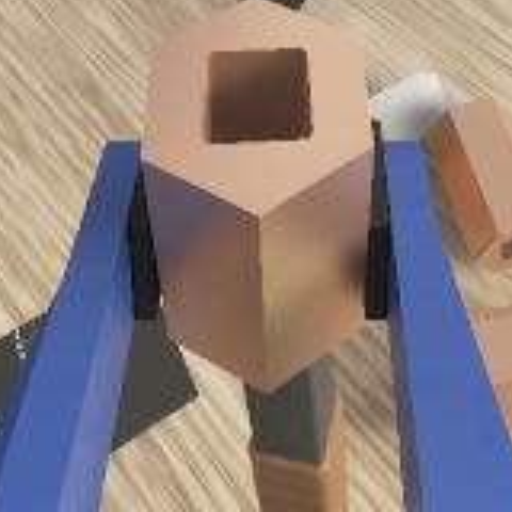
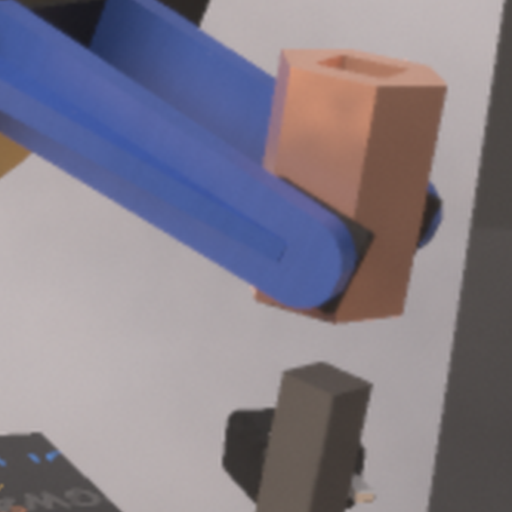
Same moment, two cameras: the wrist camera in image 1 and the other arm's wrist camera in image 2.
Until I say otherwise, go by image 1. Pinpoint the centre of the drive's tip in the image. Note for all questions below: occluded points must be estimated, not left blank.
[279, 296]

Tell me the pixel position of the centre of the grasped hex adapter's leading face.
[264, 277]

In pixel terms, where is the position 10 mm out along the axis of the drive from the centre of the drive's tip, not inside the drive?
[273, 250]

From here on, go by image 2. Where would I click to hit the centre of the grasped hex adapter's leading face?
[322, 294]

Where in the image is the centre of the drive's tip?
[328, 377]

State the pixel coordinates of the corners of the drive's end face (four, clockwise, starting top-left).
[280, 371], [322, 361], [375, 384], [333, 395]

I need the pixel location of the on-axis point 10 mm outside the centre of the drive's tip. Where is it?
[342, 311]

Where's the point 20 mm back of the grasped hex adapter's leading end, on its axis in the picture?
[346, 155]

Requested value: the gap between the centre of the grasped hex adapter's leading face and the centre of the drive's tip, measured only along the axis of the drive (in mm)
11.2

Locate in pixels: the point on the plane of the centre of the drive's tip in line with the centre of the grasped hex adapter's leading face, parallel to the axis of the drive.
[307, 368]

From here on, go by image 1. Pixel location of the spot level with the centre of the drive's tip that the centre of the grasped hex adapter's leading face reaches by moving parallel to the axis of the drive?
[271, 328]

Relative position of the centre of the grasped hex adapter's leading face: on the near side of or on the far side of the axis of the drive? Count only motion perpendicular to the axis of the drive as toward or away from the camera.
Near side

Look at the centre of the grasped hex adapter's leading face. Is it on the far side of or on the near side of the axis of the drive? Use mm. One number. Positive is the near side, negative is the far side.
3.4

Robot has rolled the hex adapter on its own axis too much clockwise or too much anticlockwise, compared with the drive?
anticlockwise

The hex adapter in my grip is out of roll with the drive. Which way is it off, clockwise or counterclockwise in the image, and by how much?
Counterclockwise, by 16°.

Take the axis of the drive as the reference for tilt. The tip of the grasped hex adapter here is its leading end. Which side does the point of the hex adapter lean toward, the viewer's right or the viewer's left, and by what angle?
The viewer's left, 3°

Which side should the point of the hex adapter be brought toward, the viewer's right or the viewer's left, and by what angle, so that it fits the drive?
The viewer's right, 3°

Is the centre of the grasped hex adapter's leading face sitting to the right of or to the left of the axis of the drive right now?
Left

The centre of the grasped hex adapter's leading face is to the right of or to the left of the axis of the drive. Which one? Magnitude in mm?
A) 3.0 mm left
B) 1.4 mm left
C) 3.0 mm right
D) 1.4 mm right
B

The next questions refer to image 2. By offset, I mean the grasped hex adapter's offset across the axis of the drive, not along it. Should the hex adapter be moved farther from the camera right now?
No
